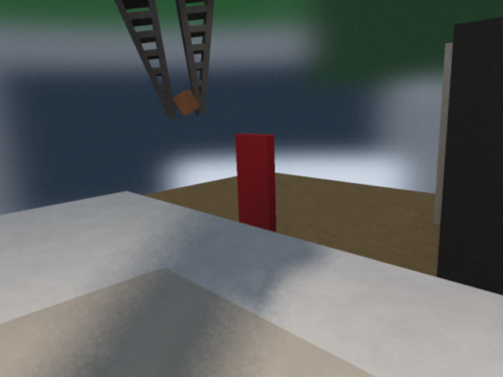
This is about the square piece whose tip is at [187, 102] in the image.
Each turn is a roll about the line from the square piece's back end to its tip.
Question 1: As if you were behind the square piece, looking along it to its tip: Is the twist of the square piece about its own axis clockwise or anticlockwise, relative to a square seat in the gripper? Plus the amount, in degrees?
clockwise, 23.2°
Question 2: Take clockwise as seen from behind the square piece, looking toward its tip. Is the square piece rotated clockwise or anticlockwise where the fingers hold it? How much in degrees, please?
clockwise, 23.2°
